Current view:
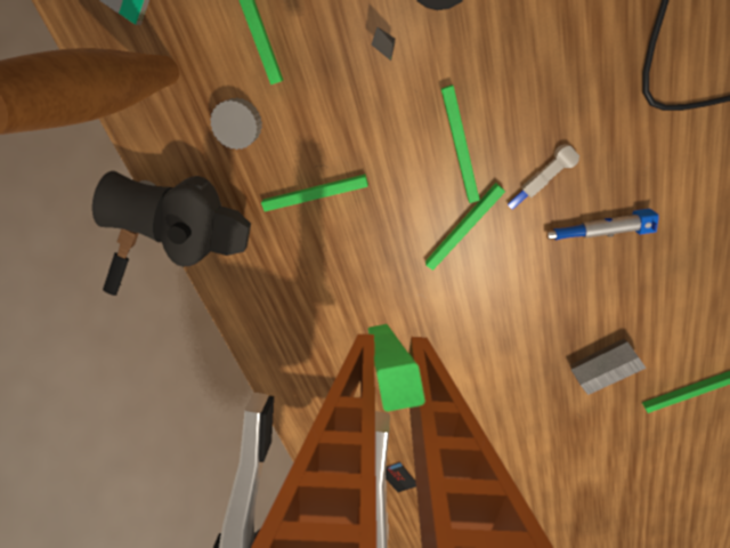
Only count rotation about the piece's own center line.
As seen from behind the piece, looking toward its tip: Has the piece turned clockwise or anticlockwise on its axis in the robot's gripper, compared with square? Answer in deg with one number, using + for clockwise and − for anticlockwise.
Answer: -13.8
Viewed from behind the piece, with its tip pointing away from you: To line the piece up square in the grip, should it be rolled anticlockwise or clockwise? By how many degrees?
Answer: clockwise, 13.8°
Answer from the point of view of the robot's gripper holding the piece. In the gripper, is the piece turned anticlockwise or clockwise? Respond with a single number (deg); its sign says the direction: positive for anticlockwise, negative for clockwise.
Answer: 13.8
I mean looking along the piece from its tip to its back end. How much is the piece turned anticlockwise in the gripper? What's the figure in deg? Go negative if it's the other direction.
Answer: -13.8
